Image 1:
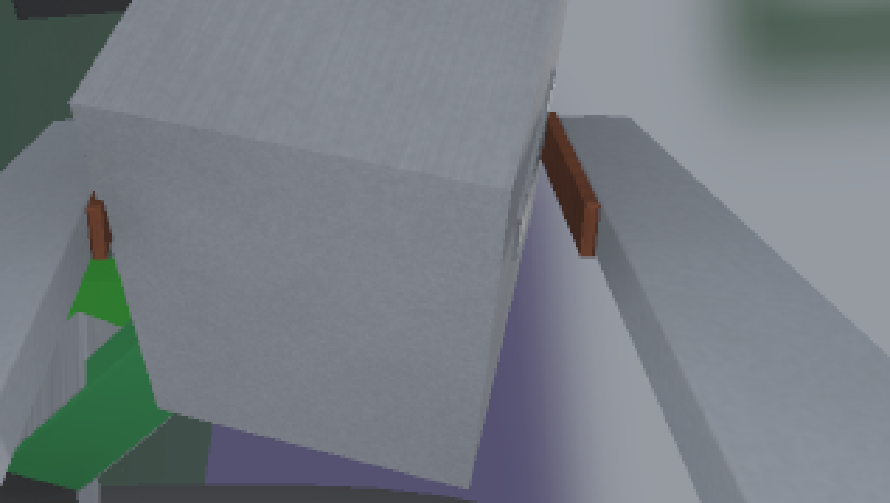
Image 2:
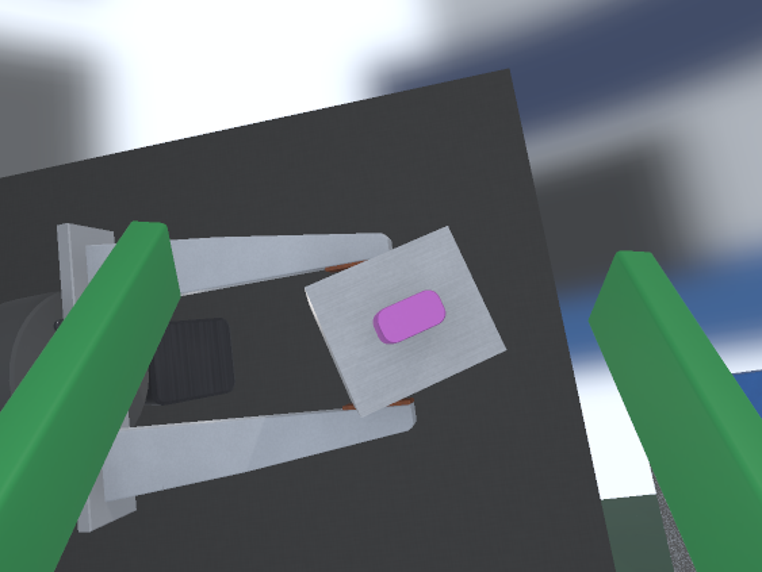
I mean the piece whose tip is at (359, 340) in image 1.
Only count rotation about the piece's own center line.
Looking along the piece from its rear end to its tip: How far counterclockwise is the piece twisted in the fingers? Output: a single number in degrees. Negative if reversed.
-16
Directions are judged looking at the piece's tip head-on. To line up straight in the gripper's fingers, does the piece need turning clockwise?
Yes
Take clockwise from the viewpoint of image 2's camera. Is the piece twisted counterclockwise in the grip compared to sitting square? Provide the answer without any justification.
Yes
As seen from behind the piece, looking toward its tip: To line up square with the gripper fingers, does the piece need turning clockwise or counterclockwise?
Counterclockwise
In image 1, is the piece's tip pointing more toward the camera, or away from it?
Away
